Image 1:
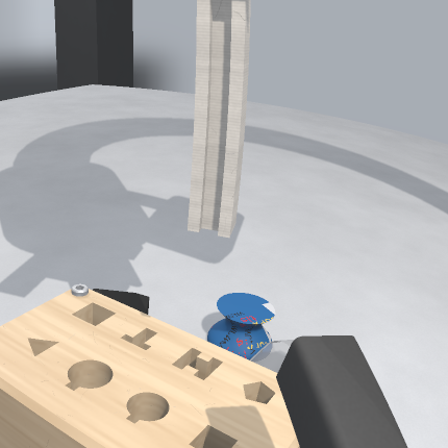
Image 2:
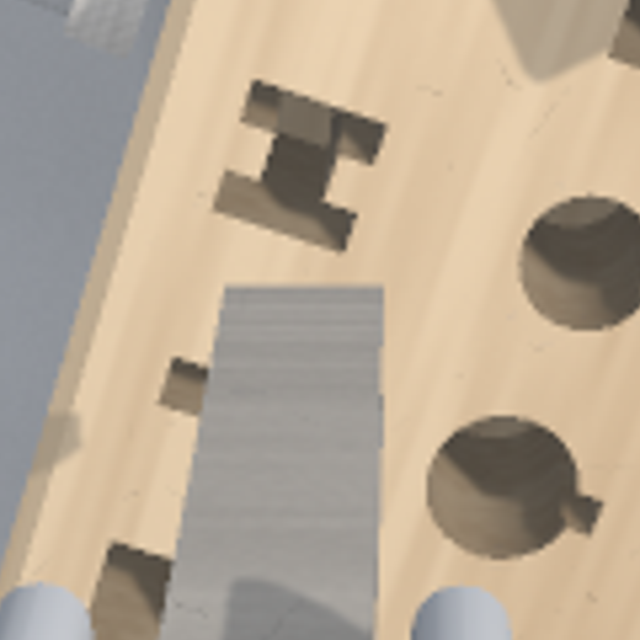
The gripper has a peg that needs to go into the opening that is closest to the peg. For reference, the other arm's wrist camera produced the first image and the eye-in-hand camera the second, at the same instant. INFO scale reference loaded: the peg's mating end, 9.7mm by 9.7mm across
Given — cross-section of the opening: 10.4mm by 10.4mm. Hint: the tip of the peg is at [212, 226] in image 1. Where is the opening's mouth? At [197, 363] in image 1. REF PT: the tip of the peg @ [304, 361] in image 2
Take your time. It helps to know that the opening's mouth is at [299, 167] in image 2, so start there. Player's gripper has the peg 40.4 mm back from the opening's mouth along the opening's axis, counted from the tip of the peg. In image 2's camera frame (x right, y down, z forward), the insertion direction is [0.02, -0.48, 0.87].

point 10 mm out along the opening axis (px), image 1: [202, 332]
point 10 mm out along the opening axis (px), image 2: [293, 207]
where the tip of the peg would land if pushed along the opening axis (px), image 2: [324, 175]
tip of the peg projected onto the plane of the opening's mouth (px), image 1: [194, 366]

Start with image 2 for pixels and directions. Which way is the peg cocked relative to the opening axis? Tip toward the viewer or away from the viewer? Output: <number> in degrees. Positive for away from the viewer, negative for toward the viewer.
0

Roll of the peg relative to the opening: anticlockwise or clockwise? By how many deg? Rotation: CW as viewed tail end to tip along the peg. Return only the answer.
anticlockwise, 19 degrees

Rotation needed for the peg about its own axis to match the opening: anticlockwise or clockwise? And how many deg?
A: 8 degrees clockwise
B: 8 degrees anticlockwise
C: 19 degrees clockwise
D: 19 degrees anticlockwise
C

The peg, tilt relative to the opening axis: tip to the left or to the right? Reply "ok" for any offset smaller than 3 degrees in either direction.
ok
